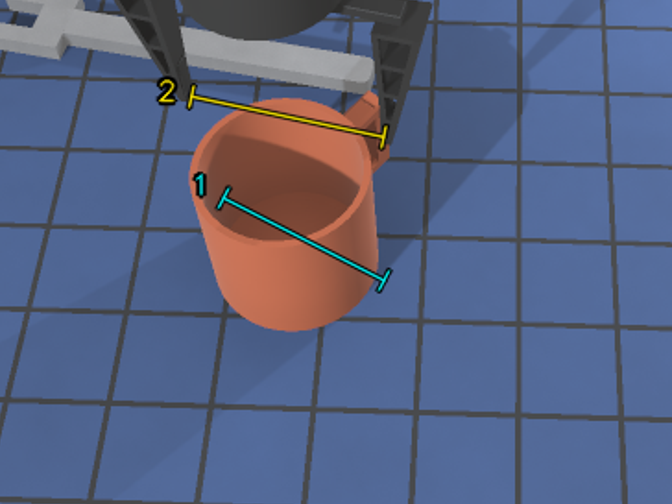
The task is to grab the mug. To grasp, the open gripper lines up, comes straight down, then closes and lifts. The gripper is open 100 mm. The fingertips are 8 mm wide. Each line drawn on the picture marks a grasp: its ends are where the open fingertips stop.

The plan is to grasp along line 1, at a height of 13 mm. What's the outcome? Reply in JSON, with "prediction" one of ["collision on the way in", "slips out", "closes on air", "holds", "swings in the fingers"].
{"prediction": "holds"}
